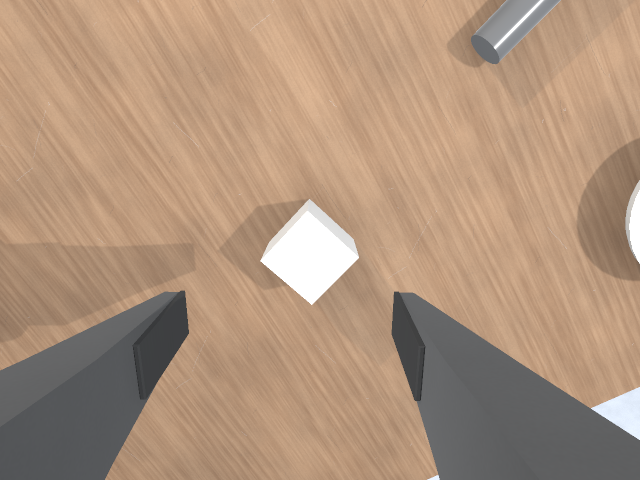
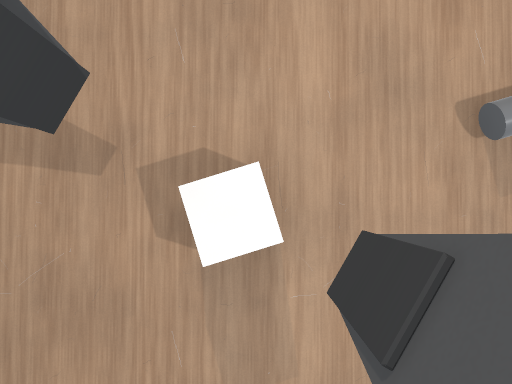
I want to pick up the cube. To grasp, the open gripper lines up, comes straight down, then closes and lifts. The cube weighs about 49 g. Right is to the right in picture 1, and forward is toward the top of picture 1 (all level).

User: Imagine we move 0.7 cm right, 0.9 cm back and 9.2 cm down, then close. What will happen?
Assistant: It's held firmly, and lifts cleanly.

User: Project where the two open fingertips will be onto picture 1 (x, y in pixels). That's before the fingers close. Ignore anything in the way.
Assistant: (254, 253) and (375, 254)

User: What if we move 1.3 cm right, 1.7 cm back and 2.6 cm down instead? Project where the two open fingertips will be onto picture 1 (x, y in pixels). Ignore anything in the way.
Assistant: (243, 323) and (411, 323)

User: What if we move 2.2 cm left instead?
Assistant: (122, 312) and (327, 312)

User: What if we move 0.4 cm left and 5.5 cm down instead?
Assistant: (216, 260) and (363, 260)

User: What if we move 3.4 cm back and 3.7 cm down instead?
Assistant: (221, 346) and (374, 346)
